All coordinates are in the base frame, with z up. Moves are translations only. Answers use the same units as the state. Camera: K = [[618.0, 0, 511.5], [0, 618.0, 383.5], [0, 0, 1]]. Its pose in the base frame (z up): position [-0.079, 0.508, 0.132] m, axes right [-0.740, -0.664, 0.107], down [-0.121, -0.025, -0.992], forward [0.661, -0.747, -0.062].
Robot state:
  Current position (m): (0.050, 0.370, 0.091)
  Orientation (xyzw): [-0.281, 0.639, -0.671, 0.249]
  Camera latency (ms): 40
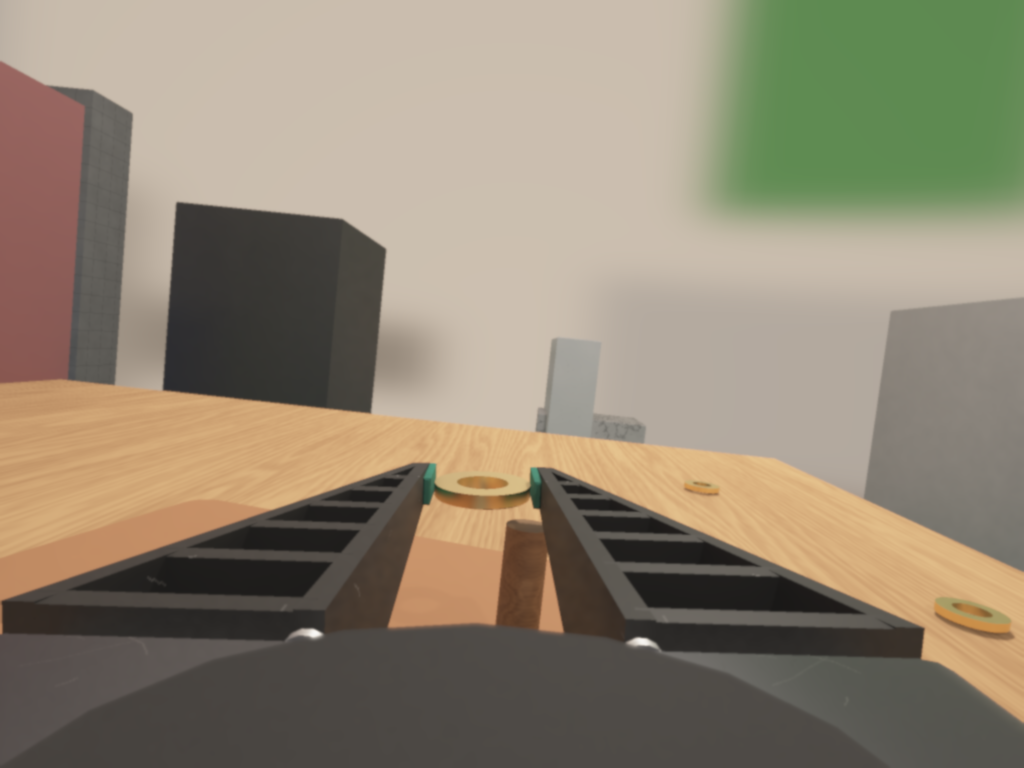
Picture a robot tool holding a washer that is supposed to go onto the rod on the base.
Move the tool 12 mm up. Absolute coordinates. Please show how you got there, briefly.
Now at (0.050, 0.370, 0.091)
Move by (0.000, 0.000, 0.012)
x: 0.050 + 0.000 = 0.050
y: 0.370 + 0.000 = 0.370
z: 0.091 + 0.012 = 0.103
Final answer: (0.050, 0.370, 0.103)

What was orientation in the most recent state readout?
[-0.281, 0.639, -0.671, 0.249]

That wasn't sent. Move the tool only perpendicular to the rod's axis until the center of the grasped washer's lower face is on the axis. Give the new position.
(0.037, 0.362, 0.091)
